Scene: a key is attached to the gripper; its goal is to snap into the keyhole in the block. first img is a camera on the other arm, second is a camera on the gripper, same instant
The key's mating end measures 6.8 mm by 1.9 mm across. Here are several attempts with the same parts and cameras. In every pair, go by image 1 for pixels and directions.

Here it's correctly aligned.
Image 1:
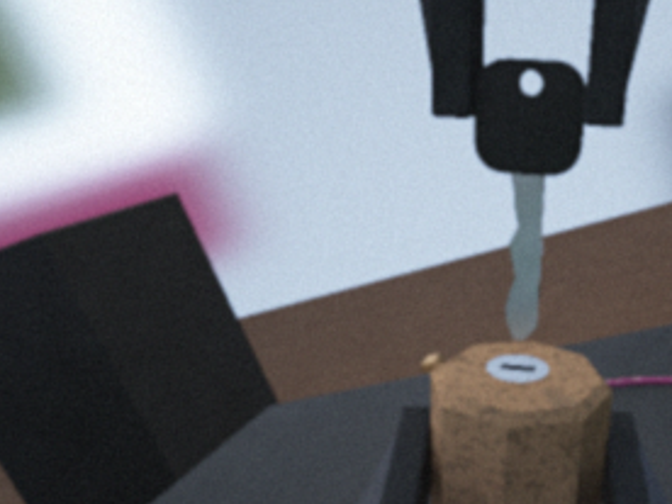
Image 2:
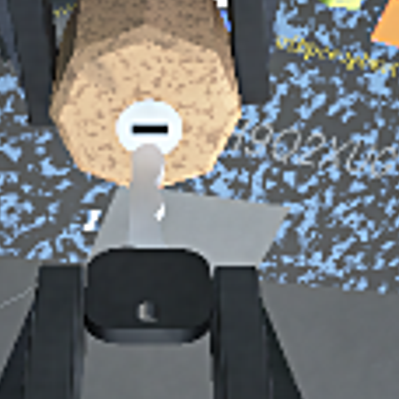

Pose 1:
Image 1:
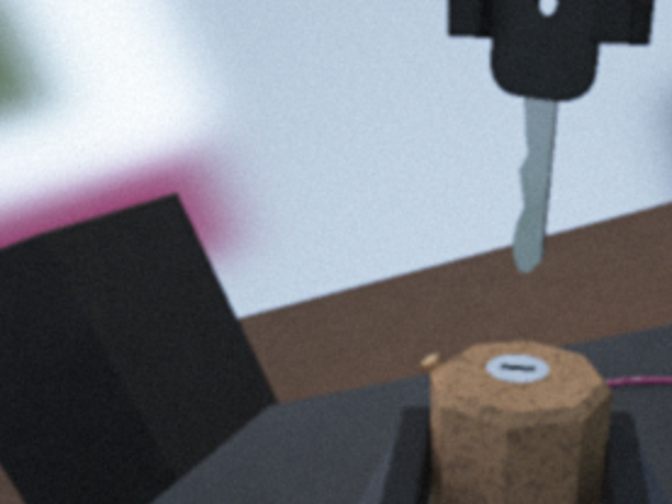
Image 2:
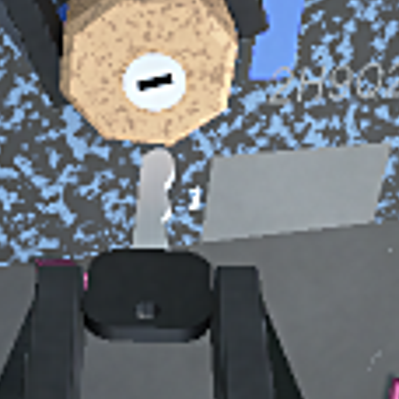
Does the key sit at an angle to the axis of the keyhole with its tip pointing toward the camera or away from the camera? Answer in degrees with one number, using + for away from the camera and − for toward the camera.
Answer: 2.6

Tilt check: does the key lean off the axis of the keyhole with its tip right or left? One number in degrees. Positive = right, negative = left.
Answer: -2.0

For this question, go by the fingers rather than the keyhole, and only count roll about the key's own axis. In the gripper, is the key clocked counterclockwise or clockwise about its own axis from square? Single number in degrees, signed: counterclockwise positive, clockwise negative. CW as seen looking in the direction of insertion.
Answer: 0.0

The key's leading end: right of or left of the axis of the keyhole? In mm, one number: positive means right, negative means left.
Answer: 0.6

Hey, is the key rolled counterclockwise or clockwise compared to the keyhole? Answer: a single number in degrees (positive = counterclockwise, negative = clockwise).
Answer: -16.2

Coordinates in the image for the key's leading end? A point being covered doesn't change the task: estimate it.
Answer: (525, 270)

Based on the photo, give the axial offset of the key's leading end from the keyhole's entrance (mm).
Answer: 19.7

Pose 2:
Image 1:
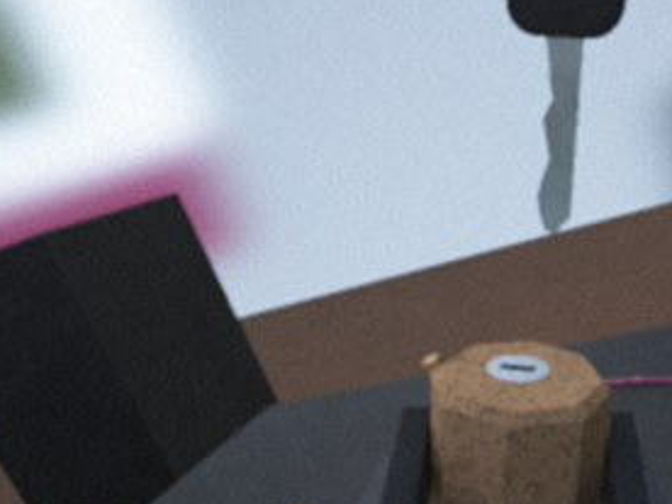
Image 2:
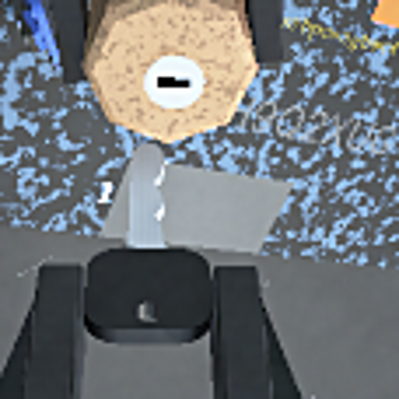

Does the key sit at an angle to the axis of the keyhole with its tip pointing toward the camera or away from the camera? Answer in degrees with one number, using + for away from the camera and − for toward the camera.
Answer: 0.0

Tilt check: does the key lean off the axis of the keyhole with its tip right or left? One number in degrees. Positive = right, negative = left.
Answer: -0.2

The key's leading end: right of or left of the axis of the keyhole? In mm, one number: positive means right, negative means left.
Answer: 5.0

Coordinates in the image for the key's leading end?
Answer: (551, 230)

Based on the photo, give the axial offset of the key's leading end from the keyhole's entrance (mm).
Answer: 29.8
